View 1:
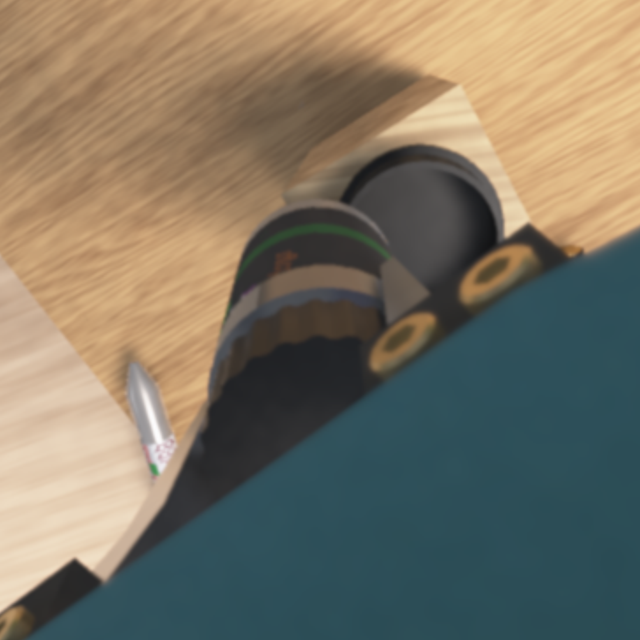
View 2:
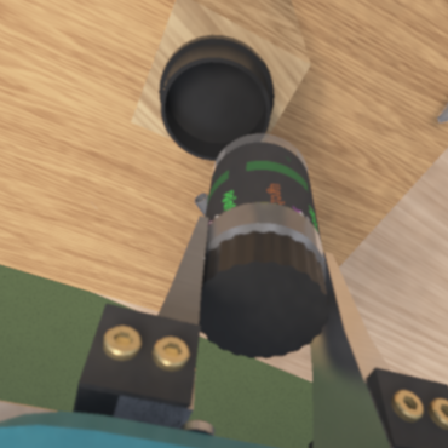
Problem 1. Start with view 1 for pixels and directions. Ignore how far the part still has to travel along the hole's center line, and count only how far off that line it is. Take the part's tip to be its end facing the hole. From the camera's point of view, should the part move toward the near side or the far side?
Toward the near side.

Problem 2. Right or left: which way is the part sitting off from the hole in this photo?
left

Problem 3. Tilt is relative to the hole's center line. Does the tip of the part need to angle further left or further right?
Further right

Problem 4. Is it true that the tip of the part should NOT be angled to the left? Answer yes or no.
yes
